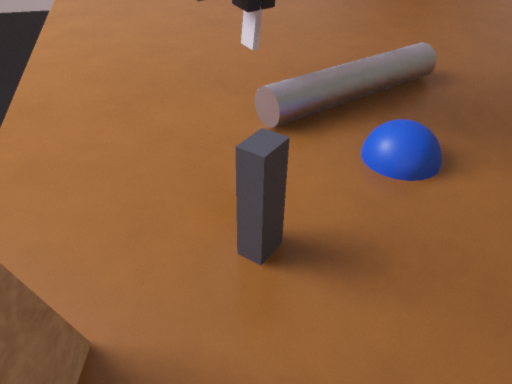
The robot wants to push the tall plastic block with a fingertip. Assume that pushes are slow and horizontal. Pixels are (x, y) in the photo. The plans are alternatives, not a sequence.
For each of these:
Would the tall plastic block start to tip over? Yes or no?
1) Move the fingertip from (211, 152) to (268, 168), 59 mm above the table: Yes
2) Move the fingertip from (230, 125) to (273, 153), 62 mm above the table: Yes
